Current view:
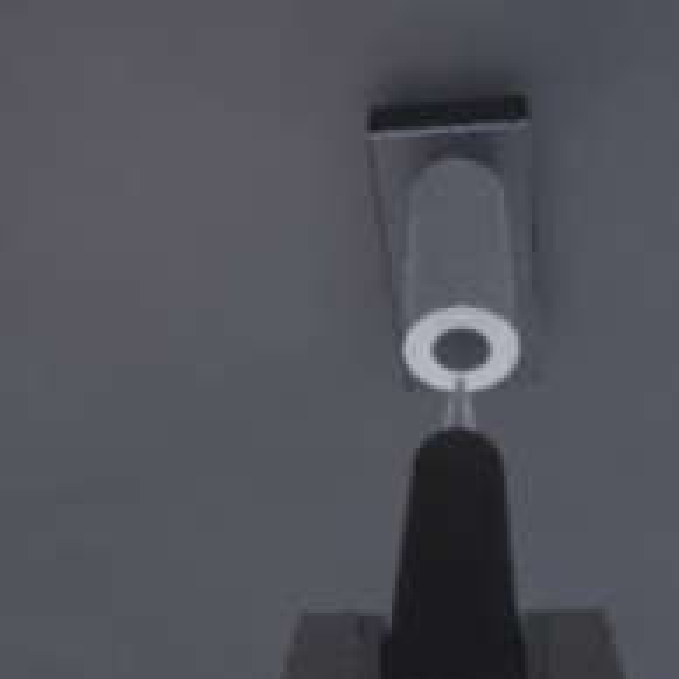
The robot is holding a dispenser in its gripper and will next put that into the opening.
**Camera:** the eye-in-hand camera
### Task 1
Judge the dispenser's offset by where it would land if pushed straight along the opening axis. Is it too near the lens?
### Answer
No
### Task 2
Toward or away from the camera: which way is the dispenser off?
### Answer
Away from the camera
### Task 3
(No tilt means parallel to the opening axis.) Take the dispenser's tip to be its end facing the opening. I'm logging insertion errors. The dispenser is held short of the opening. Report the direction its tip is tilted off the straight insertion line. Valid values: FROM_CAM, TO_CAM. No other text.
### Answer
FROM_CAM
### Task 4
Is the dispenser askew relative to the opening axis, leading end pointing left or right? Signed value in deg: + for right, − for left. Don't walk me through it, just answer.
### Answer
1
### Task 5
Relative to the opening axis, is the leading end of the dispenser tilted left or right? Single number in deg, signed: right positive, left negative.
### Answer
1
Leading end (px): (460, 380)
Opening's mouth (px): (461, 350)
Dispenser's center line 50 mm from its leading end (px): (457, 493)
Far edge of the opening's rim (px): (462, 372)
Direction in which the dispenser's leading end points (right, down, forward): [0.02, -0.16, 0.99]
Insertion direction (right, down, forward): [-0.01, -0.58, 0.82]
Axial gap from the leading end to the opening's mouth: 3.2 mm
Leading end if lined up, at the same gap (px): (462, 361)
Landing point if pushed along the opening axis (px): (460, 368)
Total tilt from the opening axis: 26°
